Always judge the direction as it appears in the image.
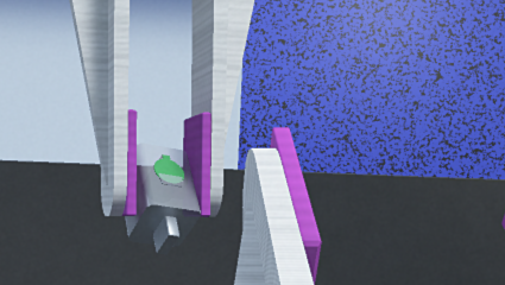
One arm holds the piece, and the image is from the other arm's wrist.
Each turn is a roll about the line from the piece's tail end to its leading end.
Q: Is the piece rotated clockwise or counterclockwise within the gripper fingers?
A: clockwise
